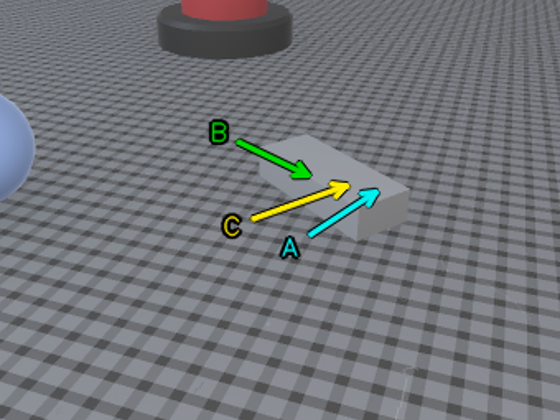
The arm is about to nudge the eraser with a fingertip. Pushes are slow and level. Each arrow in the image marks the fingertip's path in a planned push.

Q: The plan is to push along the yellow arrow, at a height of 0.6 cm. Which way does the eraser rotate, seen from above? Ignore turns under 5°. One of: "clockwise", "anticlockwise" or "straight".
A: anticlockwise
